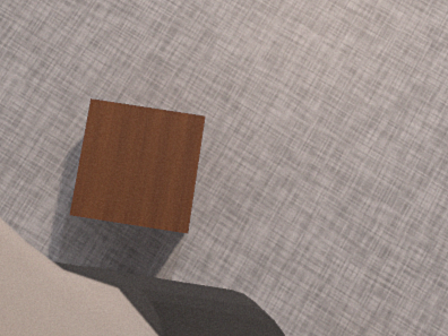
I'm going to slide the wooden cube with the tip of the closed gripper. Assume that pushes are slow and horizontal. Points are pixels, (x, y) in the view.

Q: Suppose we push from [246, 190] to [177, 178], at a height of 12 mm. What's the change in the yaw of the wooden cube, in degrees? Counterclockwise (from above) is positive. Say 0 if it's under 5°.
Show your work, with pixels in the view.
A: In the view, it goes mostly left.
The center of mass is at [141, 169].
The push's line passes through the center of mass.
Pushing left, through the center of mass, slides it with almost no turn.
Answer: 0
